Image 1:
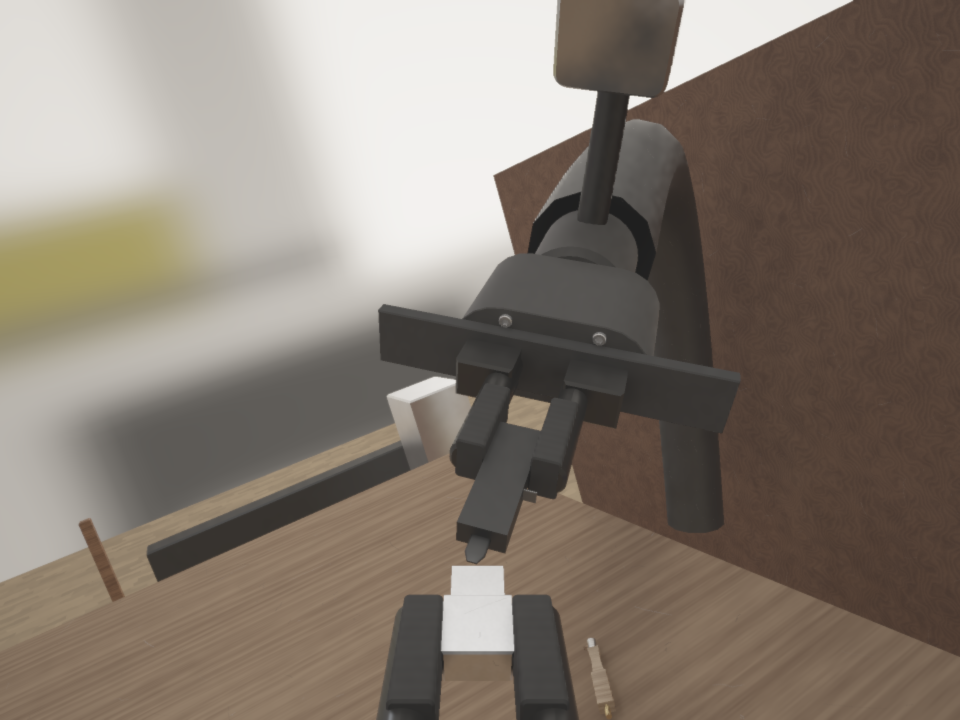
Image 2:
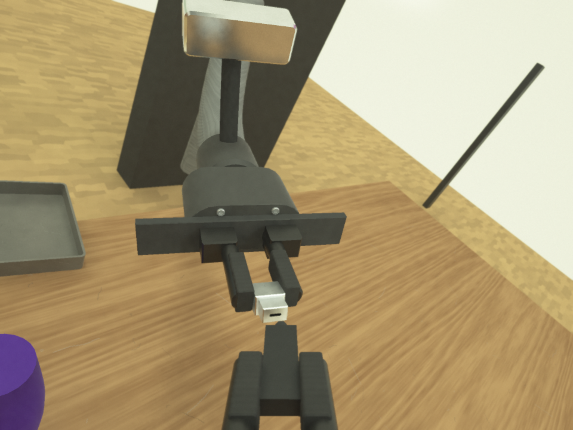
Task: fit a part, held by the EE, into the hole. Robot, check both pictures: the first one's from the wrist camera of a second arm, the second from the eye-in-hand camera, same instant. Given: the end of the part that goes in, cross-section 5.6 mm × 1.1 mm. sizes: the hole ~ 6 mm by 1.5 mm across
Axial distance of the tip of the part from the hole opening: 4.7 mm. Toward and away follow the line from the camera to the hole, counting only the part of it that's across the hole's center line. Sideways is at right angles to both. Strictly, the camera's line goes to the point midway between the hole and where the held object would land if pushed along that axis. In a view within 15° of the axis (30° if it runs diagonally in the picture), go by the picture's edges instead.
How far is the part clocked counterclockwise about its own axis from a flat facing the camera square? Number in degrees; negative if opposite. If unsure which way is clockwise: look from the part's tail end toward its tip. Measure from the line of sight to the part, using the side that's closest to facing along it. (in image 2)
0
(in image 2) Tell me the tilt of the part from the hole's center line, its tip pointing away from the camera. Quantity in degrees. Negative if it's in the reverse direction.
8
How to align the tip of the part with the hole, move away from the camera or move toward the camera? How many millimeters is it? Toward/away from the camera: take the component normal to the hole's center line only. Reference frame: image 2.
Toward, 1 mm
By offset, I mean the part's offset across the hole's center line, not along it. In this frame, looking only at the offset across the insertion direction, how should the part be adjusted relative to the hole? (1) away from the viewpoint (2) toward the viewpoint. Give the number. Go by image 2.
2
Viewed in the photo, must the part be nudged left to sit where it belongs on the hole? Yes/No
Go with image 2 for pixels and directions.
Yes
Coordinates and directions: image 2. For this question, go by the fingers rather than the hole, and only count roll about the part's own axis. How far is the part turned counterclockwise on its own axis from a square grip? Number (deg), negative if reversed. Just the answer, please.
0
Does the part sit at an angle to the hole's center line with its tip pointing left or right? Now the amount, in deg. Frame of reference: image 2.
Right, 15°
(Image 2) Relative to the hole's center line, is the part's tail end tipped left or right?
Left
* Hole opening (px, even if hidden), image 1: [477, 575]
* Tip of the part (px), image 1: [471, 562]
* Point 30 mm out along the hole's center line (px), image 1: [477, 488]
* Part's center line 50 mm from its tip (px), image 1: [518, 439]
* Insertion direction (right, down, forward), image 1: [0.00, 0.56, -0.83]
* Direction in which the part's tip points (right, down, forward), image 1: [-0.29, 0.53, -0.79]
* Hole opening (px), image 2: [275, 314]
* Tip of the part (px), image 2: [281, 321]
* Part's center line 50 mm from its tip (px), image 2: [280, 402]
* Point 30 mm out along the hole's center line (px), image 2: [295, 354]
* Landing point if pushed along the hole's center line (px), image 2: [278, 316]
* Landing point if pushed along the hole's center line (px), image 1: [471, 577]
